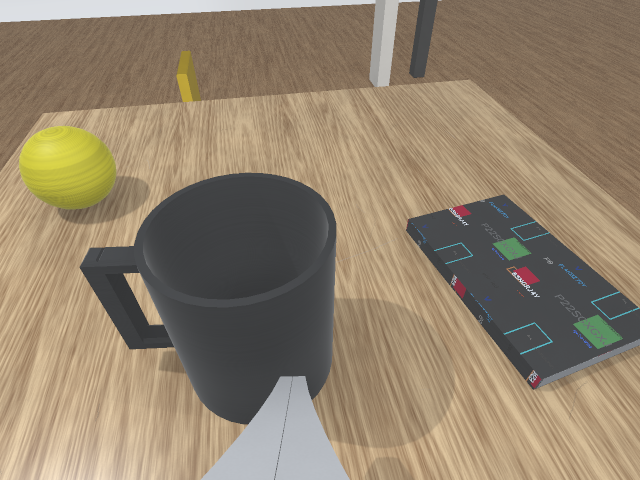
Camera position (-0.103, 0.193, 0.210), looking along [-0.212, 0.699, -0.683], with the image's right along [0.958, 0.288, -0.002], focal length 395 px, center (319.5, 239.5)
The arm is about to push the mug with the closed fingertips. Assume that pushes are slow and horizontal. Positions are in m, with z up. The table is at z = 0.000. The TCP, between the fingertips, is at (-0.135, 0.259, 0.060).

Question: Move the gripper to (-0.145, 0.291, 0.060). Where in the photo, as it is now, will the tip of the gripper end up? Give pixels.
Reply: (295, 322)

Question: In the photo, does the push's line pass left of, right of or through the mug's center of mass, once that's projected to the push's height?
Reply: Right of it

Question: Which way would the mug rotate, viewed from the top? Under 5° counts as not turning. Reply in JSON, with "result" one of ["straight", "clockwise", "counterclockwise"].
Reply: {"result": "counterclockwise"}

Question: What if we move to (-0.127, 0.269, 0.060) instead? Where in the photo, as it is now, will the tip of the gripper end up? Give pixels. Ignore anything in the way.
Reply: (318, 375)

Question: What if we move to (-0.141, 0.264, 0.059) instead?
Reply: (281, 379)

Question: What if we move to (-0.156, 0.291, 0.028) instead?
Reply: (278, 353)

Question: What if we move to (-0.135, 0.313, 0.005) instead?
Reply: (328, 351)

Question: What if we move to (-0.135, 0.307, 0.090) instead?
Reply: (327, 256)
